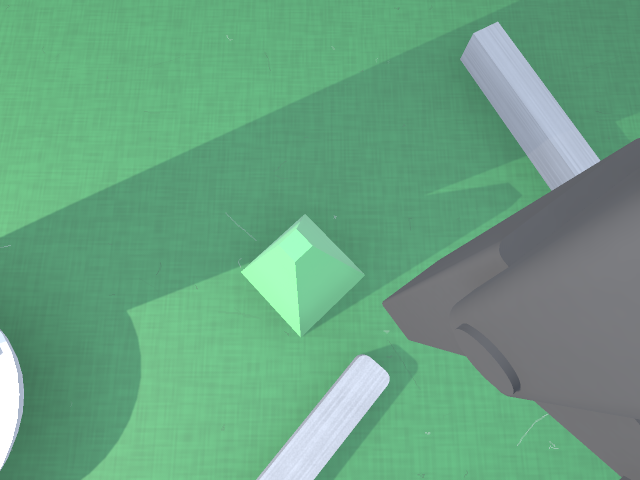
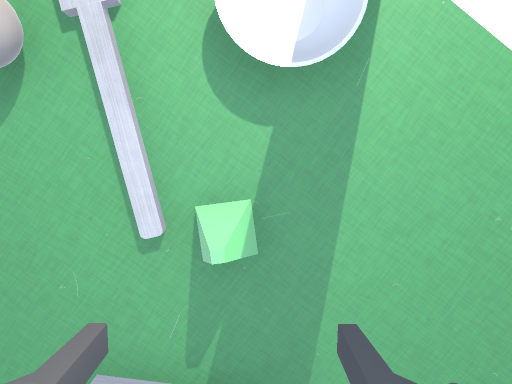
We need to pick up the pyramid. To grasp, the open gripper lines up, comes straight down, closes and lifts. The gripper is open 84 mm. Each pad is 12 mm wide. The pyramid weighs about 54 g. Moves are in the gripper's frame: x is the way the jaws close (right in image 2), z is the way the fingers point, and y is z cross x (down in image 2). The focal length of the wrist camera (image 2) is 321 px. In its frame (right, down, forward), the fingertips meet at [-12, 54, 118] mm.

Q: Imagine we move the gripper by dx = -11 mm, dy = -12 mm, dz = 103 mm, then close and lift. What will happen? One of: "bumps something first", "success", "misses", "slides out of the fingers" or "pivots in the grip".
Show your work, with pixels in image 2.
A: Open fingertips: [158, 235] and [282, 235]
Their height above the table: 47 mm
Way in: clear.
The fingers overlap it by 23 mm from their tips.
Width at the pads: 21 mm
Once gripped, the pads press on it about 15° from head-on.
Weight: about 54 g
Center of mass: [224, 236], 6 mm horizontally from the middle of where it's gripped
The pads can hold that.
Answer: success

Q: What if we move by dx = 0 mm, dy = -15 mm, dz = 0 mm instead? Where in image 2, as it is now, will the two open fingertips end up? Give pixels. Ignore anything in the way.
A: [106, 298] and [339, 299]

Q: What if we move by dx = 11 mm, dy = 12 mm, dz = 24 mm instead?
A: [158, 332] and [346, 333]
